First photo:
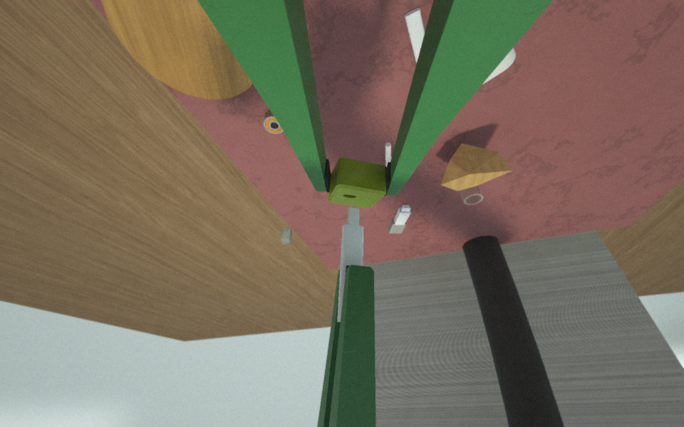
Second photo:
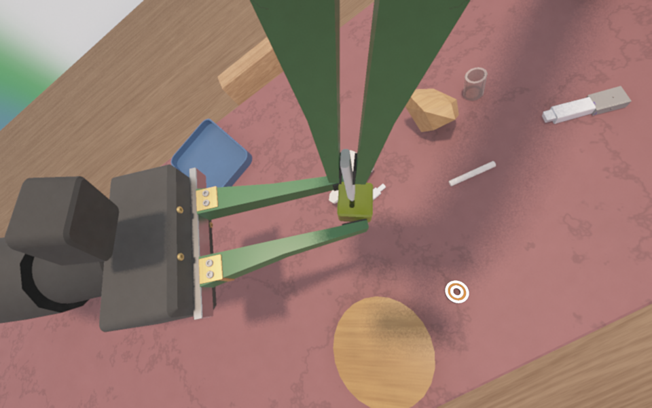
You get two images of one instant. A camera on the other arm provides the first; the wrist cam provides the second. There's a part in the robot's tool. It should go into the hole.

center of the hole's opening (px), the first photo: (349, 196)
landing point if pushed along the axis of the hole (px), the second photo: (352, 200)
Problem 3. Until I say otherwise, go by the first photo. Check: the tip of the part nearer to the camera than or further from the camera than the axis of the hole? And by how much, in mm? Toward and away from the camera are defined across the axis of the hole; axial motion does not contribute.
0.7 mm further
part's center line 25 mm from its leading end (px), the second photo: (349, 182)
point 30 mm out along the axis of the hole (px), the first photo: (346, 252)
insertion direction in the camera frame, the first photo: [0.07, -0.95, 0.31]
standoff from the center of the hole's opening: 6.6 mm
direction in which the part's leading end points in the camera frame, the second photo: [0.16, 0.32, 0.93]
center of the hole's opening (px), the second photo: (352, 203)
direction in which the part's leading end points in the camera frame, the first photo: [0.05, -0.93, 0.37]
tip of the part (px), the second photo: (352, 196)
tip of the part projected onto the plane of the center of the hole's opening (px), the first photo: (354, 197)
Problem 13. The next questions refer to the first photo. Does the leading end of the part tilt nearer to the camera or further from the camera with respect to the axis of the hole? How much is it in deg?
3 degrees further
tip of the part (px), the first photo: (353, 208)
